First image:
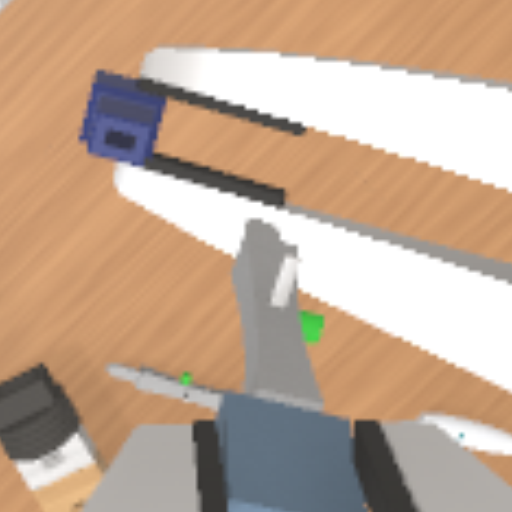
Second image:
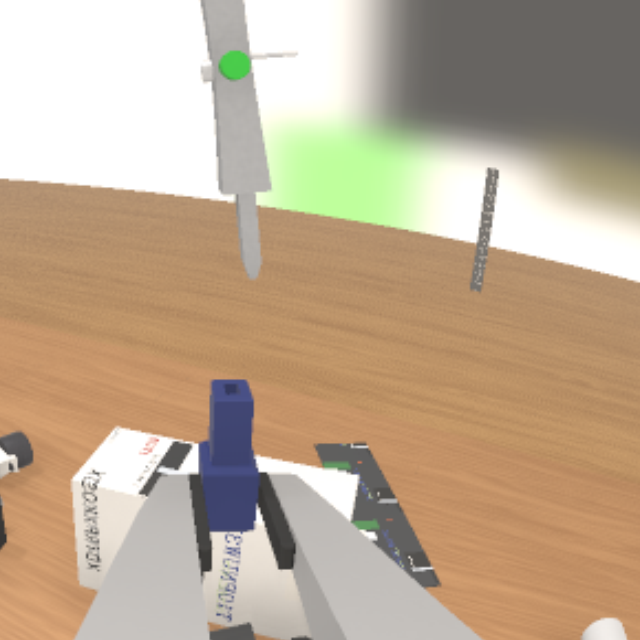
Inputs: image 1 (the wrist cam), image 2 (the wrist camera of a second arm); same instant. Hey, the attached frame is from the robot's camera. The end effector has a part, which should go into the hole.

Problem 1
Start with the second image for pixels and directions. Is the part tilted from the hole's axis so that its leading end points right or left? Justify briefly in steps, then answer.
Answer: Leading end at [252, 277]
30 mm back along its center line: [225, 25]
If it were straight, that would be at [255, 25]
The difference has a component of 30.6 px left
At about 8.85 px/mm, that's 30.6 / 8.85 = 3.5 mm
Its tail end leans asin(3.5 / 30) = 7° that way, so its leading end points right
=> Right
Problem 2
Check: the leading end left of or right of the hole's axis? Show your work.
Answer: Leading end at [252, 277], hole at [231, 388]
Gap along the axis ≈ 22.9 mm
Pushed straight in, it lands at [243, 444]
Its miss has a component of 14.6 px right
Scale that way ≈ 6.81 px/mm
Offset = 14.6 / 6.81 = 2.1 mm
=> Right
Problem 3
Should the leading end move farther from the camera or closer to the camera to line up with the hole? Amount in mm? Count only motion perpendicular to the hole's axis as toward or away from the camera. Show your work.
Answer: The second image: leading end at [252, 277], hole at [231, 388]
The first image: leading end at [259, 222], hole at [120, 140]
Let g be the gap along the axis, d the offset away from the second image's camera, and s the offset to the right in the second image
s ≈ 2.1 mm
In the second image it looks 13.6 mm out along the axis: 0.91 g + 0.41 d = 13.6
In the first image it looks 18.0 mm across the axis (right is positive): -0.97 d + 0.26 s = 18.0
Solving: g = 23.1 mm, d = -18.0 mm
=> Farther, 18.0 mm
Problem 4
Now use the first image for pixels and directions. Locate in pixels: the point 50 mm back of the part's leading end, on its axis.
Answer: [284, 450]
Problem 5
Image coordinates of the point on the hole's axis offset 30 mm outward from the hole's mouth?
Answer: [112, 199]
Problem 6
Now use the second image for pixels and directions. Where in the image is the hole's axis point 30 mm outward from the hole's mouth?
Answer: [238, 199]
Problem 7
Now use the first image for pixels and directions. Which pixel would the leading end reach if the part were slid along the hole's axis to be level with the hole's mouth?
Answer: [247, 174]
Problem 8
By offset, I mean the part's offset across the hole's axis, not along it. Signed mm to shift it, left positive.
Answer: 17.6 mm
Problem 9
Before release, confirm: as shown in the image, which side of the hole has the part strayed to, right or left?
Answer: Right
